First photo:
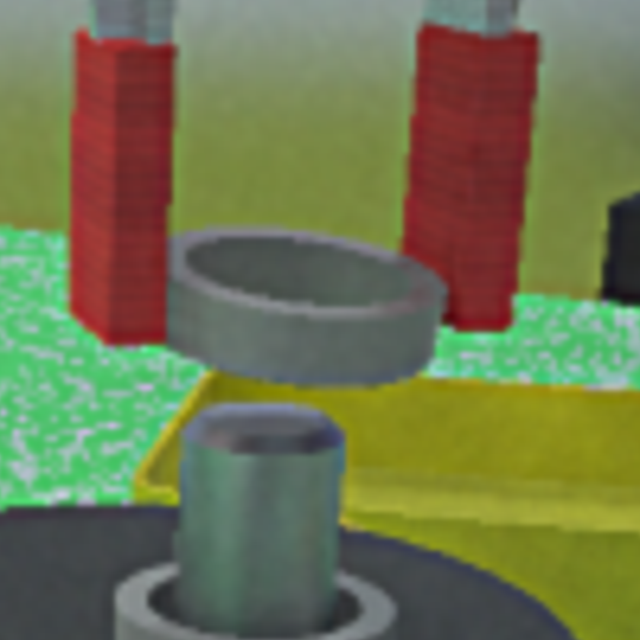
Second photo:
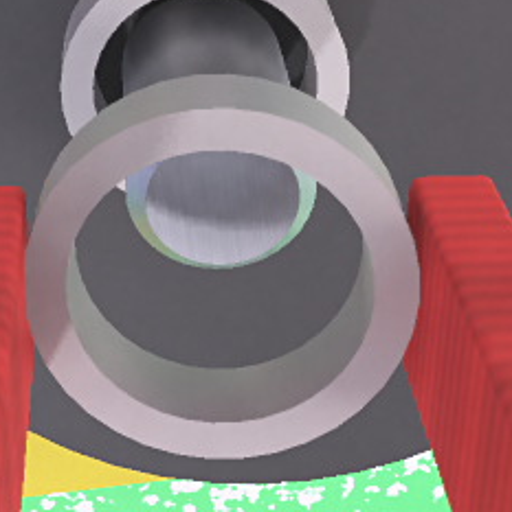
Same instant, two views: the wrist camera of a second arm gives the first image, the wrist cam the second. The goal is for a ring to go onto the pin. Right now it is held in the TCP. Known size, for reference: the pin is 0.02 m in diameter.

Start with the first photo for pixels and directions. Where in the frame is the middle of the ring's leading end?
(286, 337)

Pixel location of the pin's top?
(264, 418)

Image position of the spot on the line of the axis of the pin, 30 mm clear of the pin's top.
(279, 173)

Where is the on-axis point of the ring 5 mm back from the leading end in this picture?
(293, 297)

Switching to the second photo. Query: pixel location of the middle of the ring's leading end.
(217, 244)

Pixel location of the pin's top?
(222, 200)

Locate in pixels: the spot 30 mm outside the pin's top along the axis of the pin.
(254, 406)

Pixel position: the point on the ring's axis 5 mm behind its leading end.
(218, 271)

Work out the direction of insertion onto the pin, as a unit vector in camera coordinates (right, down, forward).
[-0.02, -0.40, 0.92]

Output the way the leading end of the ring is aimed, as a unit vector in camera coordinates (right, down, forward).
[0.05, -0.29, 0.96]

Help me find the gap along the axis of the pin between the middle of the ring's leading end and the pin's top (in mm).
10.6 mm

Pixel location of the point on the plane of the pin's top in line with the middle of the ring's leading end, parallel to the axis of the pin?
(209, 184)

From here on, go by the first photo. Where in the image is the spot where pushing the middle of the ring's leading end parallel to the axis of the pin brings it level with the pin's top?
(281, 421)

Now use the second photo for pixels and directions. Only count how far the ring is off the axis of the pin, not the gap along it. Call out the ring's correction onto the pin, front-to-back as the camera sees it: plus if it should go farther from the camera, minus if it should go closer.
+2.2 mm

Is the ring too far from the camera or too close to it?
Too close to the camera, by 2.2 mm.

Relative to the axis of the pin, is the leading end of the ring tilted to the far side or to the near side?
Far side

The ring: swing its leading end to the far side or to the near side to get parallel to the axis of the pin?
Near side

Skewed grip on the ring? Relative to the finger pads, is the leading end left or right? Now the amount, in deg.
Right, 4 degrees

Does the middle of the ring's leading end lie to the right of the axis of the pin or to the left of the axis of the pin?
Left

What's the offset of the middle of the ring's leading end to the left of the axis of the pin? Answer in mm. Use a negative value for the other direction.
+1.1

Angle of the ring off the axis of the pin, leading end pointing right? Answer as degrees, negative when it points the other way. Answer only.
+3
